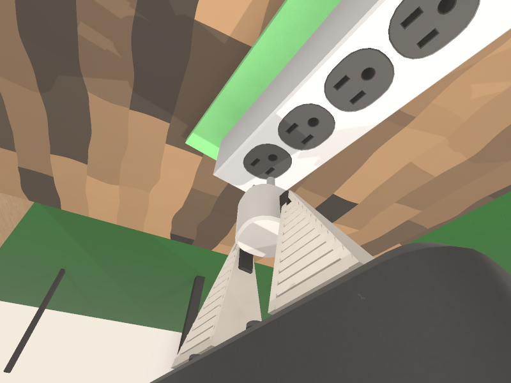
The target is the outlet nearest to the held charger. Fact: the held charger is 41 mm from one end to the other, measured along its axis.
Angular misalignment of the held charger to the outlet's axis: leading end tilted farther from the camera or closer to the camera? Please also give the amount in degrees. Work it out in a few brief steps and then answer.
Leading end at (265, 186)
30 mm back along its center line: (266, 223)
If it were straight, that would be at (262, 229)
The difference has a component of 5.0 px closer to the camera
At about 1.05 px/mm, that's 5.0 / 1.05 = 4.8 mm
Its back end leans asin(4.8 / 30) = 9° that way, so its leading end points farther from the camera
Answer: farther, 9°
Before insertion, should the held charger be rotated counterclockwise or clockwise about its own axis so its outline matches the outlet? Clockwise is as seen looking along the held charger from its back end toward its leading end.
clockwise
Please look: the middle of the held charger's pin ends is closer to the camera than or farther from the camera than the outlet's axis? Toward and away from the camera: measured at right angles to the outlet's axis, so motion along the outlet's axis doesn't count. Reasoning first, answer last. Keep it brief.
Leading end at (265, 186), outlet at (267, 162)
Gap along the axis ≈ 27.1 mm
Pushed straight in, it lands at (267, 155)
Its miss has a component of 7.7 px closer to the camera
Scale that way ≈ 1.1 px/mm
Offset = 7.7 / 1.1 = 7.0 mm
Answer: closer
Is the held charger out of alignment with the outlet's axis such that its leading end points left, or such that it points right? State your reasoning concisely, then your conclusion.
Leading end at (265, 186)
30 mm back along its center line: (266, 223)
If it were straight, that would be at (262, 229)
The difference has a component of 3.2 px right
At about 1.94 px/mm, that's 3.2 / 1.94 = 1.6 mm
Its back end leans asin(1.6 / 30) = 3° that way, so its leading end points left
Answer: left
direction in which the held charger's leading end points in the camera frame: [0.01, -0.67, 0.75]
